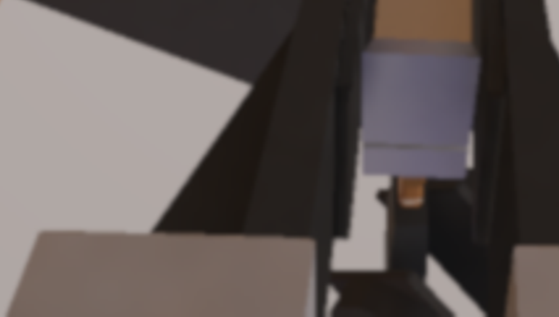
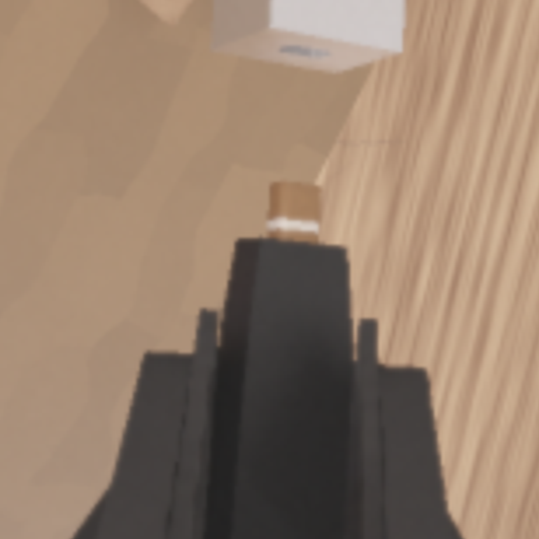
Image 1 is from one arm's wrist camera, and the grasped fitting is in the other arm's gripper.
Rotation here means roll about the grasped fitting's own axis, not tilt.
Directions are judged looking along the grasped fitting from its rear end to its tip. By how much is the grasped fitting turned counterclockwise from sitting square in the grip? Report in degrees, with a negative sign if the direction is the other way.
-32
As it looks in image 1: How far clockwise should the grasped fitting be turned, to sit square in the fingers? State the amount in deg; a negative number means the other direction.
32
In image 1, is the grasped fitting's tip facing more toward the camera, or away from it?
Toward
